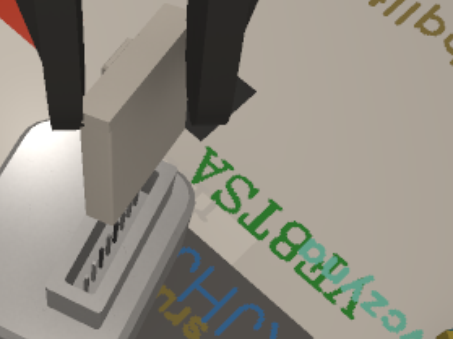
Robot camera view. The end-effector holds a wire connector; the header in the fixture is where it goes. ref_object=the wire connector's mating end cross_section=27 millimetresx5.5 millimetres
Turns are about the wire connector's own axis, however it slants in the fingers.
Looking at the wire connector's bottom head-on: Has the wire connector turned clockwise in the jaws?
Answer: No
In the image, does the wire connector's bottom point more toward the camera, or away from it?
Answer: Away
